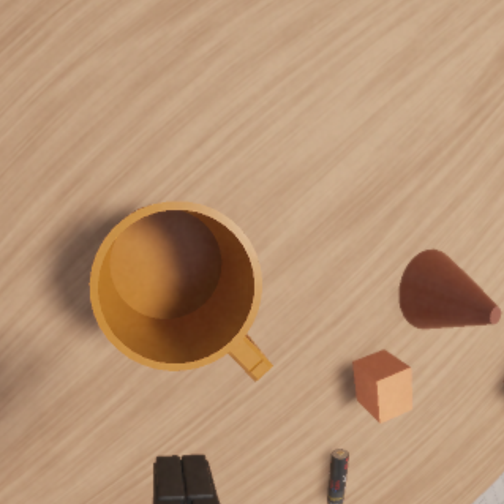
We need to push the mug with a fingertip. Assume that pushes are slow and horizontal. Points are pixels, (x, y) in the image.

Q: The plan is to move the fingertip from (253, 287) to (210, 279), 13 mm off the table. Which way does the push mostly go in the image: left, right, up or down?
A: left

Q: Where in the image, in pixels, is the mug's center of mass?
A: (178, 280)

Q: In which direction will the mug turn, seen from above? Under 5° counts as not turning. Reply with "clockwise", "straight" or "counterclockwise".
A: straight
